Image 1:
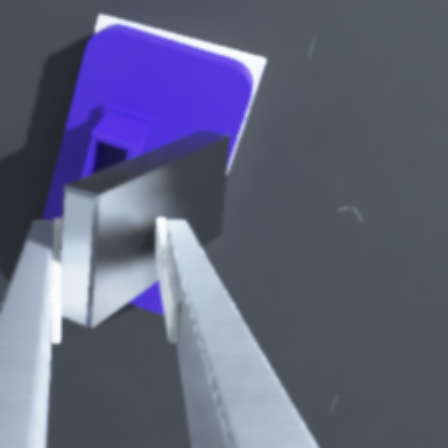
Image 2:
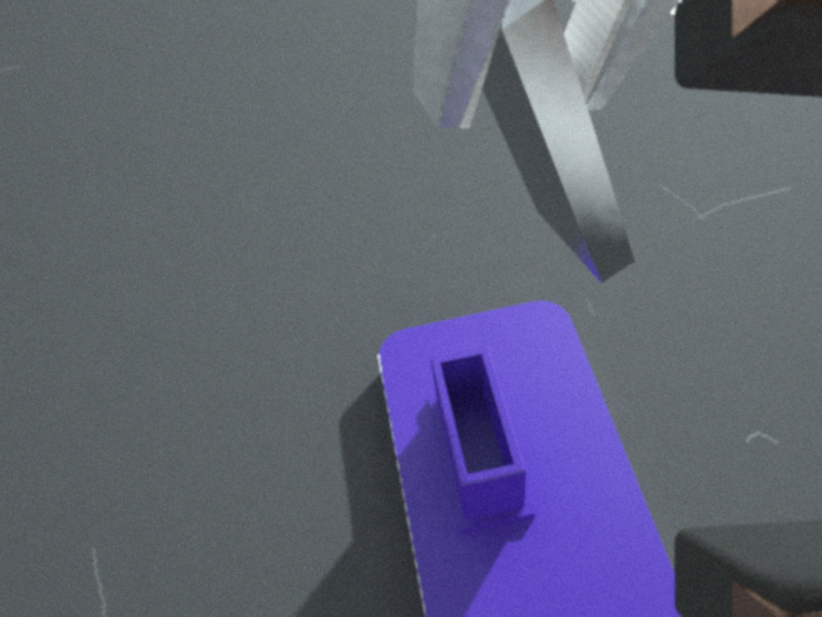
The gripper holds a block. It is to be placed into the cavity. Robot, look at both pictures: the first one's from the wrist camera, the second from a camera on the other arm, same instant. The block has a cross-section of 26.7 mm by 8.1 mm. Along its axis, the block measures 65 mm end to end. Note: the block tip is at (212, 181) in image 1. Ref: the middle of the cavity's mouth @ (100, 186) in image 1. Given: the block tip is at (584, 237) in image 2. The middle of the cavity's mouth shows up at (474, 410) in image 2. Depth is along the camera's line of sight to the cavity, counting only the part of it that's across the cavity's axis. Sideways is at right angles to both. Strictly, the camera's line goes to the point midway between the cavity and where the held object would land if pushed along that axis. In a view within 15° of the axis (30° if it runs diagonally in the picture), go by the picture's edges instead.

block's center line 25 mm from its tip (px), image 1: (169, 205)
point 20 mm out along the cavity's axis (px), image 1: (83, 214)
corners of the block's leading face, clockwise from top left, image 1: (205, 132), (228, 137), (219, 229), (197, 223)
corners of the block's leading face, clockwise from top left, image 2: (543, 214), (566, 198), (629, 263), (603, 280)
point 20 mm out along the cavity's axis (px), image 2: (471, 362)
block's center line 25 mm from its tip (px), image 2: (553, 158)
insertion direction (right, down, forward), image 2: [0.11, 0.60, 0.79]
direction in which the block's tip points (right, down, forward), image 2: [0.42, 0.53, 0.74]
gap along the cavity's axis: 23 mm
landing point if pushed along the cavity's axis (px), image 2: (576, 300)
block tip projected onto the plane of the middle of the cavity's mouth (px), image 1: (221, 151)
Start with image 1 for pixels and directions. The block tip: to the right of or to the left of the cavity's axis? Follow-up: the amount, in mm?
27 mm right
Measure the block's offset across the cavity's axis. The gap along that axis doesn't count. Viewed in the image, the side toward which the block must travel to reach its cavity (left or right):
Left
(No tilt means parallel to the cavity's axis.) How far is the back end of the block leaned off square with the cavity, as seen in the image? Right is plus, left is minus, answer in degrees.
-19°
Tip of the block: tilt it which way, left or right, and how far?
19° to the left
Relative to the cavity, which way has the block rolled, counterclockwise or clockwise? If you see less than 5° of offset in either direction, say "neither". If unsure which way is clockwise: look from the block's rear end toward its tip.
counterclockwise
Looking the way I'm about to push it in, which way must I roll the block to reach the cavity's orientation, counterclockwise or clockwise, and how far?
Clockwise, 13°.
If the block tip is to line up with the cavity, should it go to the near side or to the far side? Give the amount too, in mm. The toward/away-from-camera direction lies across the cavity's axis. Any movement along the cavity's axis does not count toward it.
28 mm to the far side
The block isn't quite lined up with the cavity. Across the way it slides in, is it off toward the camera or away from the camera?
toward
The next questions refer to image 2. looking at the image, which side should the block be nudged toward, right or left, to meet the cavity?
left
